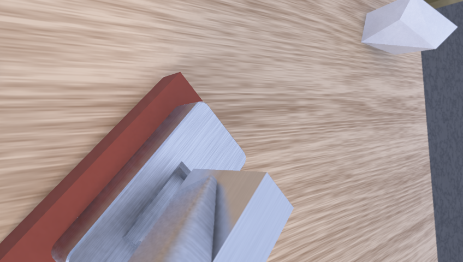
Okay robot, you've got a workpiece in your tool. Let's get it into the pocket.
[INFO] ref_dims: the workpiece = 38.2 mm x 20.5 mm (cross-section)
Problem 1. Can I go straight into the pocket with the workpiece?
Yes. It's lined up and straight, so guide it straight in.
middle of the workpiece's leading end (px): (182,216)
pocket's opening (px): (171,214)
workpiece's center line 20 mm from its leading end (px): (210,223)
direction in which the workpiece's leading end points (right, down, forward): [-0.67, 0.05, 0.74]
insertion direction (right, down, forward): [-0.67, 0.05, 0.74]
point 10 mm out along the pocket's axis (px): (183,217)
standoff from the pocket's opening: 9 mm
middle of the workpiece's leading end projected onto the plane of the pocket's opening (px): (171,214)
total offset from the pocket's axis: 0 mm
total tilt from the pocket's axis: 0°
